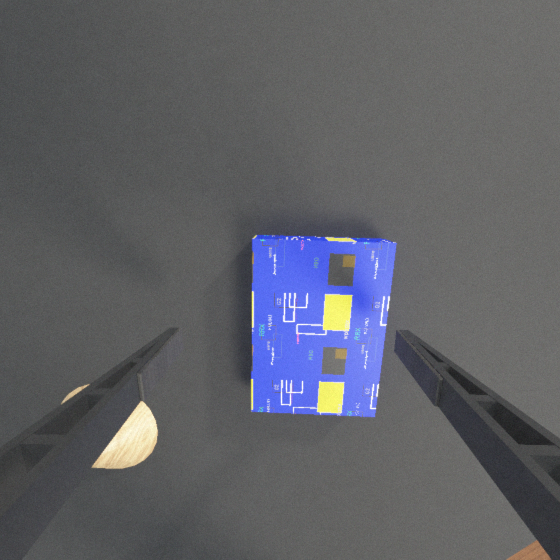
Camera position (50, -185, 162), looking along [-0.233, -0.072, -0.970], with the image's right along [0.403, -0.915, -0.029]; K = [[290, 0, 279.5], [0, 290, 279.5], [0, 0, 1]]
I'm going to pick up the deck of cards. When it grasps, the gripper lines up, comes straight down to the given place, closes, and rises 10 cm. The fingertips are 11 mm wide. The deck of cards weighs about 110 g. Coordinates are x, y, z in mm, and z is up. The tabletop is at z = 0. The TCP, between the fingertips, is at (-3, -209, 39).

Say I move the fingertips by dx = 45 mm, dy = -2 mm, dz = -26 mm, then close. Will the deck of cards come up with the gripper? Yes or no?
Yes
